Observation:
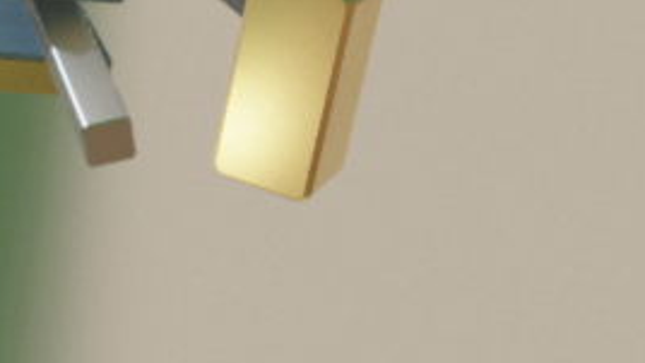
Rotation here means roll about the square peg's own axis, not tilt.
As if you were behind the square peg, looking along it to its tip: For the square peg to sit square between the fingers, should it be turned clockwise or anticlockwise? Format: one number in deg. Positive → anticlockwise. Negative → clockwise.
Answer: 19
